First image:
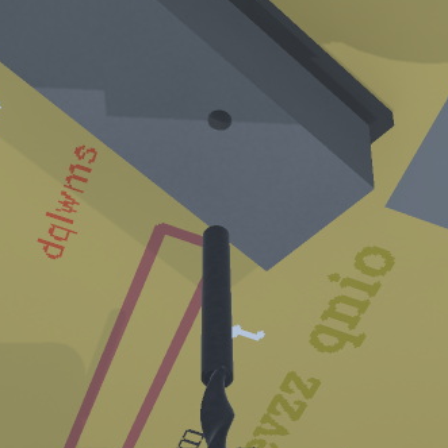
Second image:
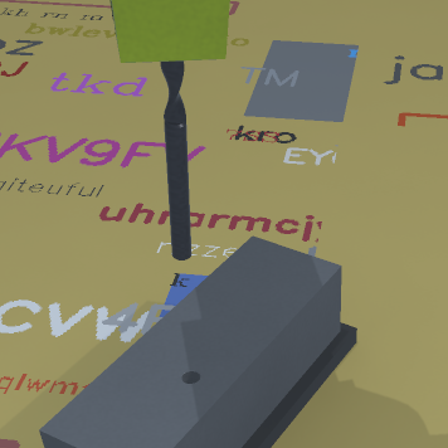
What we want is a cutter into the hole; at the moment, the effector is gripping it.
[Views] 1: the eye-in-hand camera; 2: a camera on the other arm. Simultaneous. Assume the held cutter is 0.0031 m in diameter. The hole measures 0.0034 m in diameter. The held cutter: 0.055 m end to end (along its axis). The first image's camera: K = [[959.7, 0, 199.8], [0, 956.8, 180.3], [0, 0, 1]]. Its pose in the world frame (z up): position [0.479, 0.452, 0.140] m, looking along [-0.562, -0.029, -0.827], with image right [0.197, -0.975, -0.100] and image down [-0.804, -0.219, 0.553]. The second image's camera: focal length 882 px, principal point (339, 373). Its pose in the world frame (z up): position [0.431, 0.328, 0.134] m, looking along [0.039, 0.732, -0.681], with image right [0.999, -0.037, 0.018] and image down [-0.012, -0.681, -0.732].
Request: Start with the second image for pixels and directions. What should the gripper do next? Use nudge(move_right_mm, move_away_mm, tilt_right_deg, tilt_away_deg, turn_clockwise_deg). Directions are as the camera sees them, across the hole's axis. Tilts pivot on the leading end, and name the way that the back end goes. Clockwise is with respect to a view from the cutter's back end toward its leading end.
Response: nudge(-1.1, 1.9, -3, 5, 0)

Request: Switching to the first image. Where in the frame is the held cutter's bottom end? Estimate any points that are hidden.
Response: (216, 235)

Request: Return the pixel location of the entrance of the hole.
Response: (219, 120)

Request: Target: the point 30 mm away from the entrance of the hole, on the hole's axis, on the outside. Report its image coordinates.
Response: (197, 250)

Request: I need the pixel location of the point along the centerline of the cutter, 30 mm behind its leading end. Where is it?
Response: (217, 421)

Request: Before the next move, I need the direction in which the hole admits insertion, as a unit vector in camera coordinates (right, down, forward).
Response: [0.10, -0.55, 0.83]

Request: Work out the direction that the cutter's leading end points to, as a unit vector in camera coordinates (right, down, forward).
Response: [0.01, -0.51, 0.86]

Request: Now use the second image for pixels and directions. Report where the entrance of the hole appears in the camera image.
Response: (190, 377)

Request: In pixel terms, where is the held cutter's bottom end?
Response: (181, 255)

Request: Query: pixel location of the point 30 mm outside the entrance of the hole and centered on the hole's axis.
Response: (172, 240)

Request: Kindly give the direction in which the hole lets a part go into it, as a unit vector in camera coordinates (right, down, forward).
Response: [-0.02, 0.73, 0.68]

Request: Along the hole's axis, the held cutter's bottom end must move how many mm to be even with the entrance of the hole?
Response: 28.3 mm

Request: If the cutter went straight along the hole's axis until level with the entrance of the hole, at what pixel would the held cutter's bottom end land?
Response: (198, 383)

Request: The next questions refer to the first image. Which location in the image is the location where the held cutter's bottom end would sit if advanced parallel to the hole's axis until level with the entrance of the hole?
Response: (233, 114)

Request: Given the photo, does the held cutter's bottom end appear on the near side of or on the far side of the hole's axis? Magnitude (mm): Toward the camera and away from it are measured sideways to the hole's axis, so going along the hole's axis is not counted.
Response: near side, 1.3 mm
